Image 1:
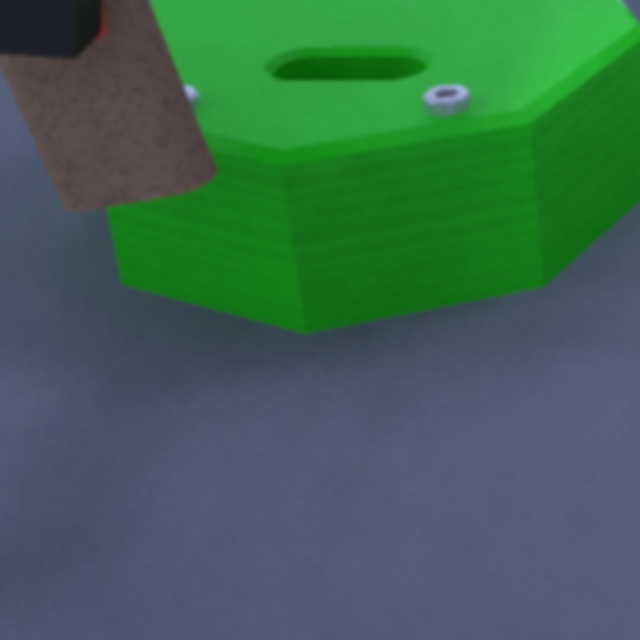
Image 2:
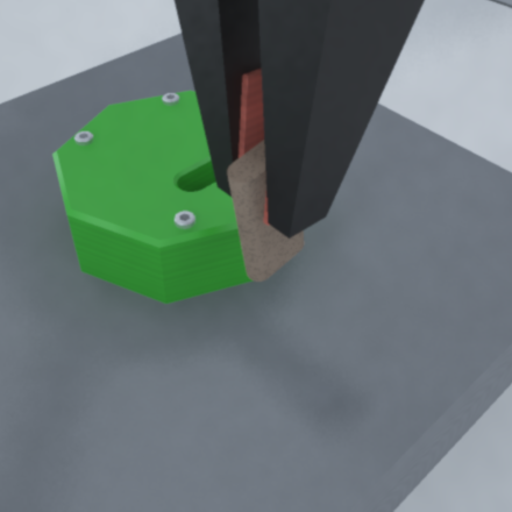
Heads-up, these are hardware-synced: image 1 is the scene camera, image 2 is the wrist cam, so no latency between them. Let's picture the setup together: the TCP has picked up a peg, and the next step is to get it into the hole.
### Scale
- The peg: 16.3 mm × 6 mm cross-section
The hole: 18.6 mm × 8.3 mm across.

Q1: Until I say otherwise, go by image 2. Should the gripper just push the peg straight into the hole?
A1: Not yet. Tilt the peg's rear end 7 degrees to the right and 9 degrees further from the camera, pivoting on its tip. Shift the peg 17.3 mm to the left and 35.6 mm further from the camera. Then slide it straight in.
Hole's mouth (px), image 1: (349, 63)
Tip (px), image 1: (140, 188)
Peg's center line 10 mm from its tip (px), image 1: (103, 101)
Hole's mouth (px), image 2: (206, 171)
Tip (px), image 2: (275, 256)
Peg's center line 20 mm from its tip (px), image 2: (268, 201)
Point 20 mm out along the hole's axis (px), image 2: (203, 109)
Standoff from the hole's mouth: 3.2 mm
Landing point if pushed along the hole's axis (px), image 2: (275, 266)
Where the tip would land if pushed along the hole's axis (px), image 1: (146, 216)

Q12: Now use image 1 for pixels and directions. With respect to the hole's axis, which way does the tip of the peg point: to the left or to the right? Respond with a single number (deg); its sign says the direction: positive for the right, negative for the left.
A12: +11

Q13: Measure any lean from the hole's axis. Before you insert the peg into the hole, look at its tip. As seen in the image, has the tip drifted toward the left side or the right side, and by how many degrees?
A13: The right side, 11 degrees

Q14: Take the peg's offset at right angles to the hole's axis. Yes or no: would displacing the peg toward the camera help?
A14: No

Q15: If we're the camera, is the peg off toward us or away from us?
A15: toward us
